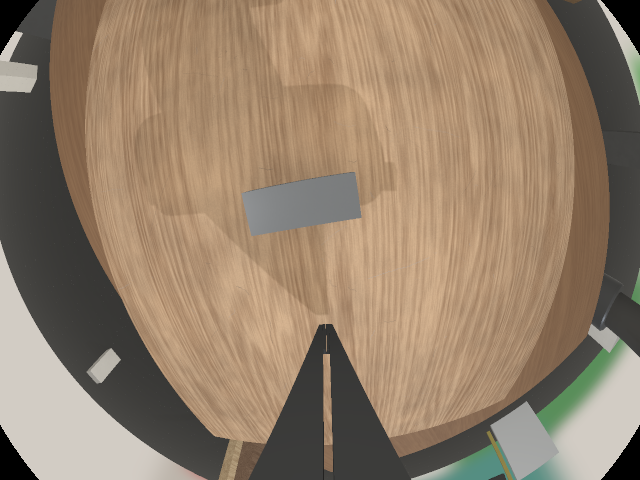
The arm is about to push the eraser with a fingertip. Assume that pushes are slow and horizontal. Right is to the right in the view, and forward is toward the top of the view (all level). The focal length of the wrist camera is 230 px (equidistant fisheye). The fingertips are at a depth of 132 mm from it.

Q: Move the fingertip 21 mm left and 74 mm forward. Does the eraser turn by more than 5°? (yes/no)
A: yes

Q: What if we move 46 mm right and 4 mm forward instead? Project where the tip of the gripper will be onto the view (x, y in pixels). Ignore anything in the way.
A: [400, 318]

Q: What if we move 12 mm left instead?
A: [305, 326]

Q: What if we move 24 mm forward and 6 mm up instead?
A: [326, 298]

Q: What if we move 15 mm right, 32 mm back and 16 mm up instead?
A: [348, 378]
